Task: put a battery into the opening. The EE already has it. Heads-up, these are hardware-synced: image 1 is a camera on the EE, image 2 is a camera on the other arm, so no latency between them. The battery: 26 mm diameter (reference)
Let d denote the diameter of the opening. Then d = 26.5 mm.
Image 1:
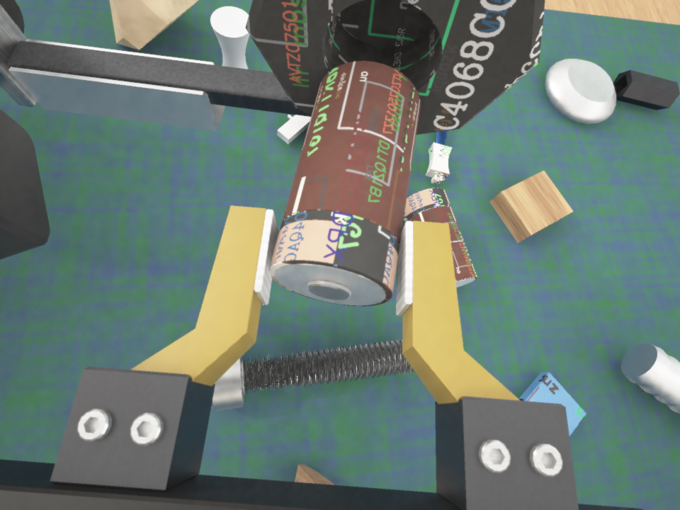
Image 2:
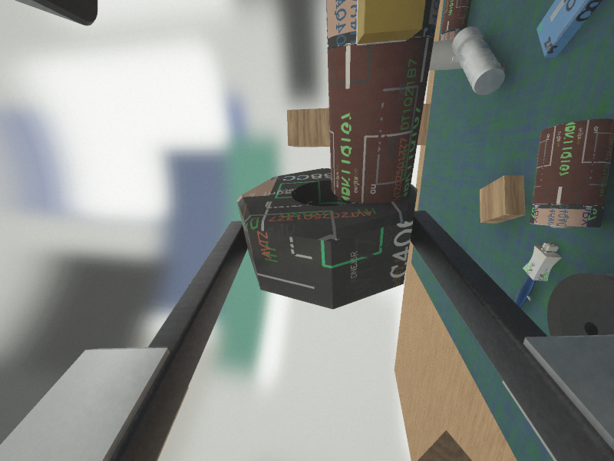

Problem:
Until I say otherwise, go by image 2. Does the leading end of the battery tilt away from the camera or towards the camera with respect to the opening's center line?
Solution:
Away
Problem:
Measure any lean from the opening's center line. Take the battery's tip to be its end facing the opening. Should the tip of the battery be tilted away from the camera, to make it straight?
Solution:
No
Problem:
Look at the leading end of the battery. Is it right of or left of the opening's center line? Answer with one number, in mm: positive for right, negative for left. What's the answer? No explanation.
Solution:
13.8
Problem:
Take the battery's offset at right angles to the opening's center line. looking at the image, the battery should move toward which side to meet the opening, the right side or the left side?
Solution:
the left side
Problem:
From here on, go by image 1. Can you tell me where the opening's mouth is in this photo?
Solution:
[381, 55]
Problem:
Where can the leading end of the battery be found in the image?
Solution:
[368, 102]
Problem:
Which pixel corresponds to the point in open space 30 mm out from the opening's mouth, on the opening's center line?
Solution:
[368, 168]
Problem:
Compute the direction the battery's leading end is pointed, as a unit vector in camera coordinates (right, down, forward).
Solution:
[0.19, -0.91, 0.37]
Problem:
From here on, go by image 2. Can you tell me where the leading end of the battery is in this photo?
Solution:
[369, 187]
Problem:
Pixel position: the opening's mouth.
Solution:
[328, 191]
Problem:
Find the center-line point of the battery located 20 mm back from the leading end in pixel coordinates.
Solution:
[373, 125]
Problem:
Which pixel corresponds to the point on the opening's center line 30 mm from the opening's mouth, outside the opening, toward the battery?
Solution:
[325, 94]
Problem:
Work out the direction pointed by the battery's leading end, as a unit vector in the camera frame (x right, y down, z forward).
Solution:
[0.08, 0.84, 0.54]
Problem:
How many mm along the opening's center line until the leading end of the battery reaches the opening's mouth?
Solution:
0.9 mm
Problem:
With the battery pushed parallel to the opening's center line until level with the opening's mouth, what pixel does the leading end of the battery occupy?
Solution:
[369, 190]
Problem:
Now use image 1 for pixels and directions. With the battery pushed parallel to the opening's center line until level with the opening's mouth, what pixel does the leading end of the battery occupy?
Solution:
[369, 99]
